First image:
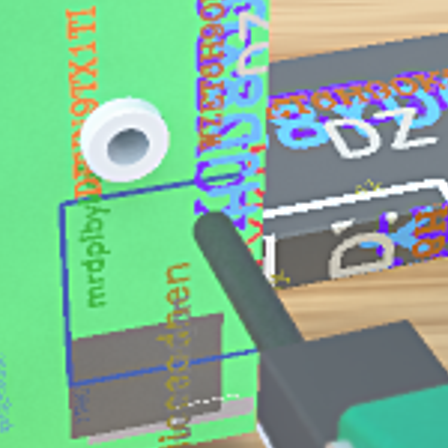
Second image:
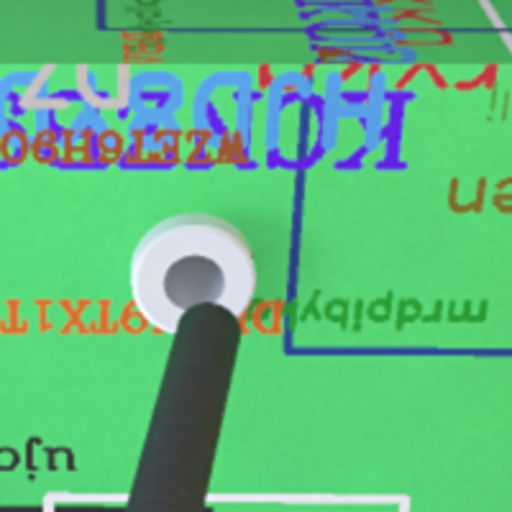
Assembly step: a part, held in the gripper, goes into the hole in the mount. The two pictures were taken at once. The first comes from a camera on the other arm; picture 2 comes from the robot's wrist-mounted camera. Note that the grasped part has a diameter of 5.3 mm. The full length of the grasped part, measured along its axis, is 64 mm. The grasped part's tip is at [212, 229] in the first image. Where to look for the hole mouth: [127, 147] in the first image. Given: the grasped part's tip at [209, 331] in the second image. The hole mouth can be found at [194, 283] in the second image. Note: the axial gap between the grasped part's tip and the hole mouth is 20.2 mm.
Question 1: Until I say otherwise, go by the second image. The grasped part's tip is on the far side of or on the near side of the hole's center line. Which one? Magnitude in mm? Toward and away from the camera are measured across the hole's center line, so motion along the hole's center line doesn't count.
6 mm to the near side
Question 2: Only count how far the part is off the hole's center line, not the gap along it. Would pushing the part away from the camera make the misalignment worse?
No
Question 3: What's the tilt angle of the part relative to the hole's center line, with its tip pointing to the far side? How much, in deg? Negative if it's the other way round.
0.0
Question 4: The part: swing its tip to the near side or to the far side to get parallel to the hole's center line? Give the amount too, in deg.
0.0 degrees
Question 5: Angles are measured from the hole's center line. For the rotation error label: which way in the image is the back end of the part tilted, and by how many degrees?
Left, 10.3°
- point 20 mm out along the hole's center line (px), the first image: [169, 236]
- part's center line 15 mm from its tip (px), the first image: [245, 284]
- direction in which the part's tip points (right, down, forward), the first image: [-0.27, -0.55, 0.79]
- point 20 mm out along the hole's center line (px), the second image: [206, 389]
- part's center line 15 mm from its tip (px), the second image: [185, 427]
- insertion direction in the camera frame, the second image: [0.01, -0.53, 0.85]
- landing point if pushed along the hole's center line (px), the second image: [196, 228]
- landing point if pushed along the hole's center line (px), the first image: [168, 140]
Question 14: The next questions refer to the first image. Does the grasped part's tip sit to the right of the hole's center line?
yes
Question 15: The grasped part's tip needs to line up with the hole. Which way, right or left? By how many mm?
5 mm left
